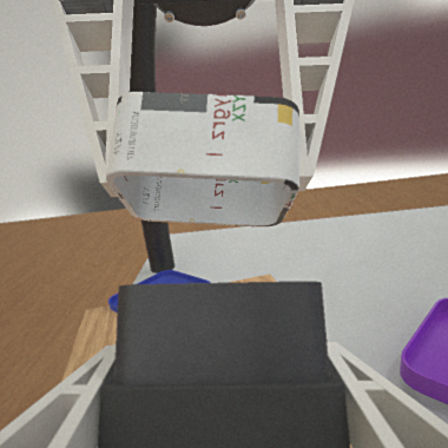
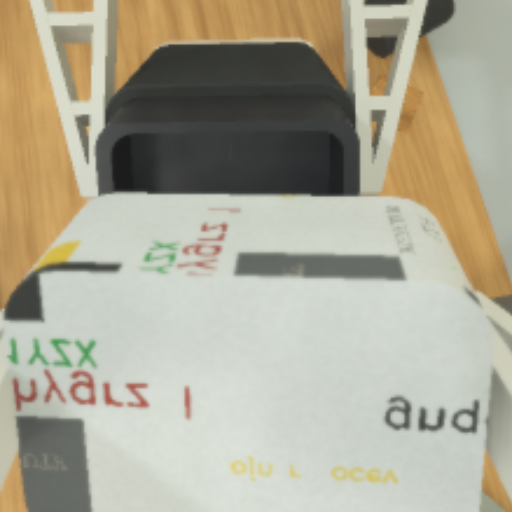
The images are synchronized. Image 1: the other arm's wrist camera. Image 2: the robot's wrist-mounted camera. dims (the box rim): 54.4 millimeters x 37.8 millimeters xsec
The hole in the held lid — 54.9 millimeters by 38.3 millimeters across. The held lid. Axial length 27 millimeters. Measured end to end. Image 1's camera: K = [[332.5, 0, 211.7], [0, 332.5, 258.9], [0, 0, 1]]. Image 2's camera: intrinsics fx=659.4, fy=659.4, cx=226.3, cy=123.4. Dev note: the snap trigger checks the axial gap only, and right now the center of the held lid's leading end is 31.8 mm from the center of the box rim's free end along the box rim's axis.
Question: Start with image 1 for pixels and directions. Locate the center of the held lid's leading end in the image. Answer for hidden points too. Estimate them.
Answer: [203, 204]
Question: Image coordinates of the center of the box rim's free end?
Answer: [219, 292]
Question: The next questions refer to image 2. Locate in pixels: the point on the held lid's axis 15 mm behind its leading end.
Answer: [247, 372]
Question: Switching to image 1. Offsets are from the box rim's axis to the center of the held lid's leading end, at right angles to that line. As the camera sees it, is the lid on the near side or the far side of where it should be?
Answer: the far side
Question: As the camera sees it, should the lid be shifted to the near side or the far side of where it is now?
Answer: the near side
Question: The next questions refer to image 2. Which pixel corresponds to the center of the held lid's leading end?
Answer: [254, 316]
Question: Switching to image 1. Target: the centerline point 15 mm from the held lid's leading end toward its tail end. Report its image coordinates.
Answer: [206, 165]
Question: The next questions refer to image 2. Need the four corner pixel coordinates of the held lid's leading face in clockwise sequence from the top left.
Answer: [68, 191], [448, 197], [432, 435], [89, 418]
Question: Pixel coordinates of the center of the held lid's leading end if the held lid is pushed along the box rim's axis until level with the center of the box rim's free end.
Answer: [252, 236]
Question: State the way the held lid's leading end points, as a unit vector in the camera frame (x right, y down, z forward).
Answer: [0.10, -0.26, 0.96]
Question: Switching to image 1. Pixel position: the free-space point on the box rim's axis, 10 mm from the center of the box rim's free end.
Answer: [218, 260]
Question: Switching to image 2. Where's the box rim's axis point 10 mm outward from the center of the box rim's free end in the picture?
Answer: [227, 227]
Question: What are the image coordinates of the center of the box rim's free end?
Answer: [228, 208]
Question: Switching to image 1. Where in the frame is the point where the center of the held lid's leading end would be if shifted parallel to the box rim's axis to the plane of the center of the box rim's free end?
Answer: [204, 294]
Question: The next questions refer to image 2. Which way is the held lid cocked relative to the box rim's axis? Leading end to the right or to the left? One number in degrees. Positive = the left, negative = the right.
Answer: -5
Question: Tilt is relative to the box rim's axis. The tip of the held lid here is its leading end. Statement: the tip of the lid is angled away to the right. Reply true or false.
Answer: true
